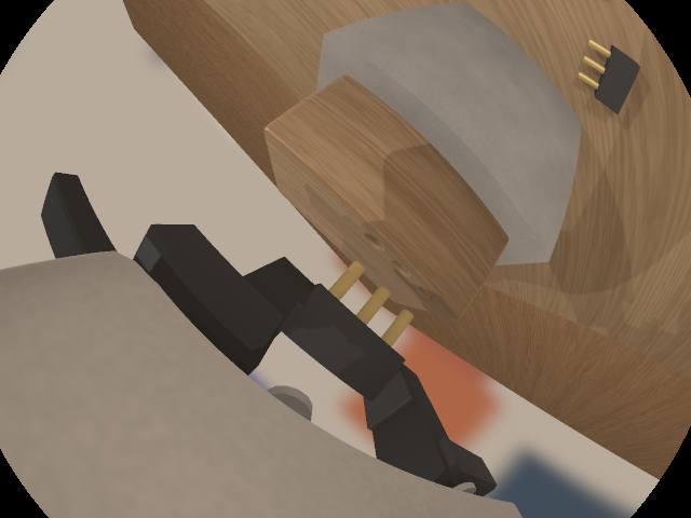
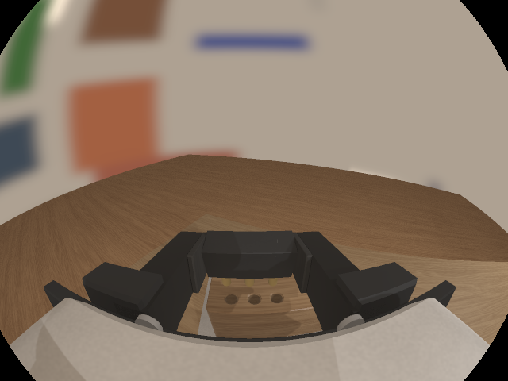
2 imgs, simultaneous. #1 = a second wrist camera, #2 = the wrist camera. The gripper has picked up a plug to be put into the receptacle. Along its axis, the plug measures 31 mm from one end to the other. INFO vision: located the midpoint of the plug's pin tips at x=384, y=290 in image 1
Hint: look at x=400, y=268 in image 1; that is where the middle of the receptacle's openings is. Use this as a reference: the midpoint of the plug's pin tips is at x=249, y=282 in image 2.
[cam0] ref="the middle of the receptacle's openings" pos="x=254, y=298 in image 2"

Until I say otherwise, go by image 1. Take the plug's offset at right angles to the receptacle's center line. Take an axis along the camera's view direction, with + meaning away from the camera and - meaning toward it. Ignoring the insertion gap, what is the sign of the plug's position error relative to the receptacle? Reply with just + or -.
+

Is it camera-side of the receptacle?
No.

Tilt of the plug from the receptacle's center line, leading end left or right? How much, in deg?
left, 3°

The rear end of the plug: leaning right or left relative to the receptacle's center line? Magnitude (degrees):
right, 3°

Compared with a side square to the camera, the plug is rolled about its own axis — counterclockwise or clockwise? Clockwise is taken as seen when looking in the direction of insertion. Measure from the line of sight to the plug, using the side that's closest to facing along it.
clockwise

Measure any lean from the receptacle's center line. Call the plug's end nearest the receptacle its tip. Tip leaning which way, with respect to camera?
Away from the camera.

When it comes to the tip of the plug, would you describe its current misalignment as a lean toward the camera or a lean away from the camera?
Away

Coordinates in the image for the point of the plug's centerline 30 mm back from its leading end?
x=326, y=361

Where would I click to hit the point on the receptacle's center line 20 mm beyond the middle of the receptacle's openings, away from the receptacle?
x=358, y=316

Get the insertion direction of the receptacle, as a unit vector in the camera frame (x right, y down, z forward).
[0.68, -0.72, 0.14]

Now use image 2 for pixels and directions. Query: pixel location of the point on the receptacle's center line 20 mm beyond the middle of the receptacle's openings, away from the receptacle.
x=255, y=274

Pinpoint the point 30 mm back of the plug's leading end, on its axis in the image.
x=249, y=243

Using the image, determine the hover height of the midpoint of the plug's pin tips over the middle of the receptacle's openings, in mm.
7.7 mm

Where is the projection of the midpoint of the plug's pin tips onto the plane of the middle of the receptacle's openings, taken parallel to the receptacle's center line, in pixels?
x=249, y=291

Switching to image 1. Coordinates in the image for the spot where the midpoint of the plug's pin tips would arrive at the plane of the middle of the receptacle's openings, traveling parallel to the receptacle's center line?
x=399, y=273
